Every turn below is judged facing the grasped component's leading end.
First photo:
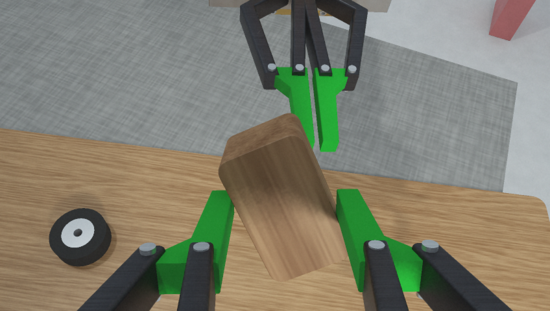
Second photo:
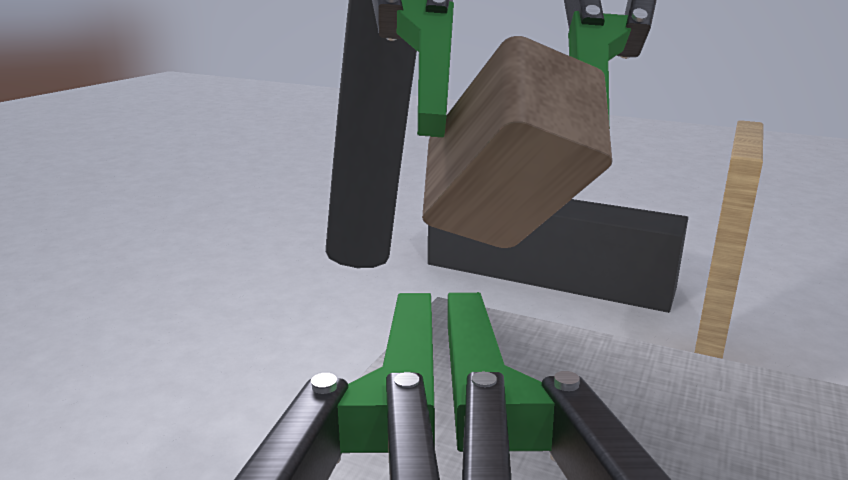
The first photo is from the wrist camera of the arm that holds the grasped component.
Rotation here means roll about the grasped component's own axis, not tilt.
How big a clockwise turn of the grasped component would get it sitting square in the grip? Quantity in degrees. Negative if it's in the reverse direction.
-22.8
